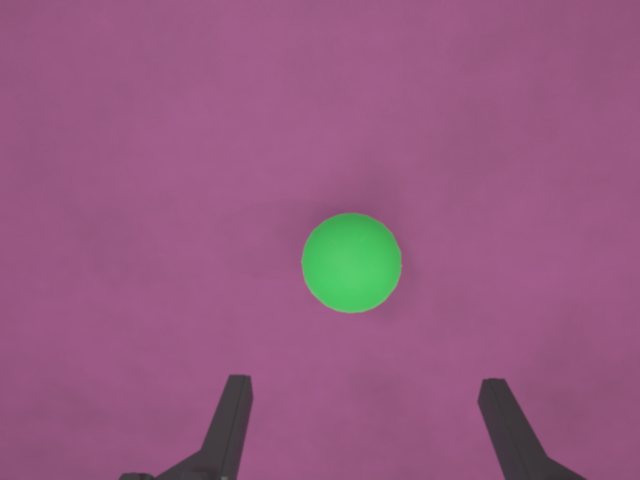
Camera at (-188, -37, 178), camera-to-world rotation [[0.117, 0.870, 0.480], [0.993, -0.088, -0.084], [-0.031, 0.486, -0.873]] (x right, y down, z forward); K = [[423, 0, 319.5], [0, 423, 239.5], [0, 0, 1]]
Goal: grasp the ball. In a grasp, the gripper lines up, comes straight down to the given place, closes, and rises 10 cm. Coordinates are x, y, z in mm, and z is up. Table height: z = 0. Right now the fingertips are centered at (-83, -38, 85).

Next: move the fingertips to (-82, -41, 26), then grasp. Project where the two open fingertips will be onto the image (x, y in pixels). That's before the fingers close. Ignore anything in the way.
(269, 282) and (432, 283)

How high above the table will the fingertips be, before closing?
26 mm

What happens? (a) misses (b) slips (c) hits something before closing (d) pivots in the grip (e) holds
e
